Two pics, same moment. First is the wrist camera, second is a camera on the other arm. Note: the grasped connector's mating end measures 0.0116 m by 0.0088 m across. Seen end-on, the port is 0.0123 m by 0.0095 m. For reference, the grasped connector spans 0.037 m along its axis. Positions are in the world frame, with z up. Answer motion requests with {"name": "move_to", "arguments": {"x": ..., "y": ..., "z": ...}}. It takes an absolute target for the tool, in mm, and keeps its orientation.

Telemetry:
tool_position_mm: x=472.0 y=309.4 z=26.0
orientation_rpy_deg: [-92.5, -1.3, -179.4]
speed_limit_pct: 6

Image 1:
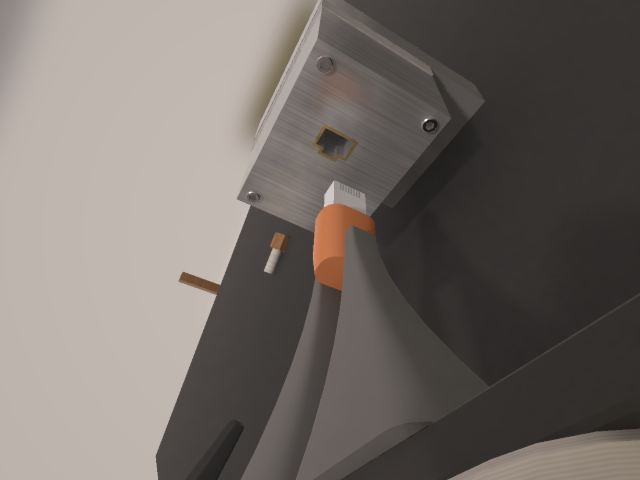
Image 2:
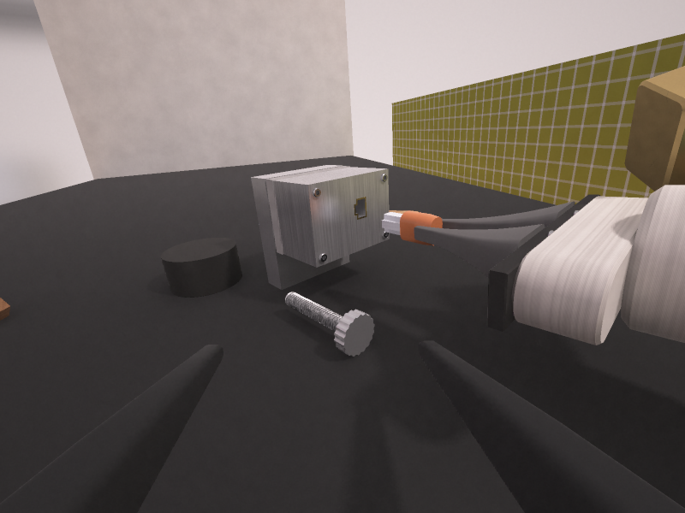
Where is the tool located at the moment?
x=472.0 y=309.4 z=26.0

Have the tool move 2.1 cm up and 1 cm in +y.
{"name": "move_to", "arguments": {"x": 472.0, "y": 319.4, "z": 47.0}}
